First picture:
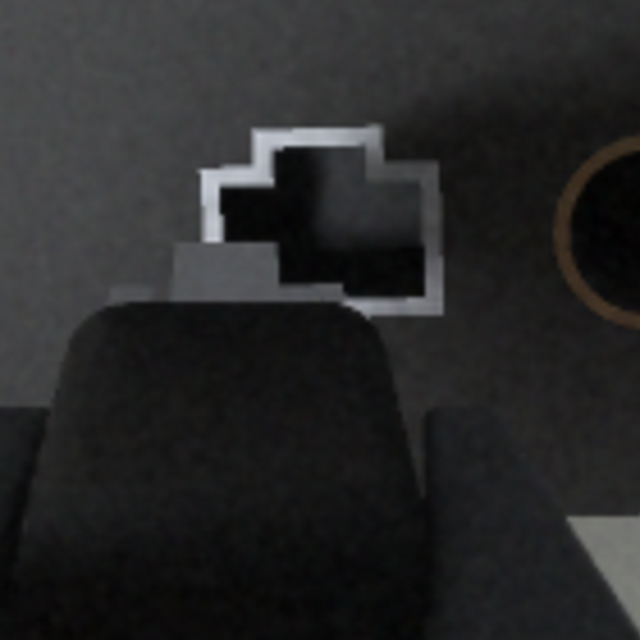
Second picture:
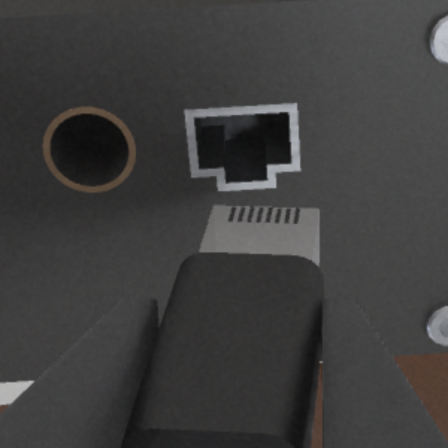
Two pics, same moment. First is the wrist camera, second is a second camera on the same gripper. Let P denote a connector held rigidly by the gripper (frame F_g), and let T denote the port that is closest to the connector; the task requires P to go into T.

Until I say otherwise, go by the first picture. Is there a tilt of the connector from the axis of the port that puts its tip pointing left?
yes
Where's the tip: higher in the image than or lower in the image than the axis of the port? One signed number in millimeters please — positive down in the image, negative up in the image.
0
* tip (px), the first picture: (227, 348)
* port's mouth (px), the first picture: (322, 241)
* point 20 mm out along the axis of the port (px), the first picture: (287, 318)
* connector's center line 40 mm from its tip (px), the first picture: (226, 602)
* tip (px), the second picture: (267, 233)
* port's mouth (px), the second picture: (243, 140)
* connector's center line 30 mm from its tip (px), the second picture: (233, 387)
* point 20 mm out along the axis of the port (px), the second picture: (245, 208)
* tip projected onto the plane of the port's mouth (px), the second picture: (261, 140)
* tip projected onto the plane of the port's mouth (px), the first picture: (284, 242)
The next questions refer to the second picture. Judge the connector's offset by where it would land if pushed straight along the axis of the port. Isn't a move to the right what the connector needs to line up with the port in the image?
No
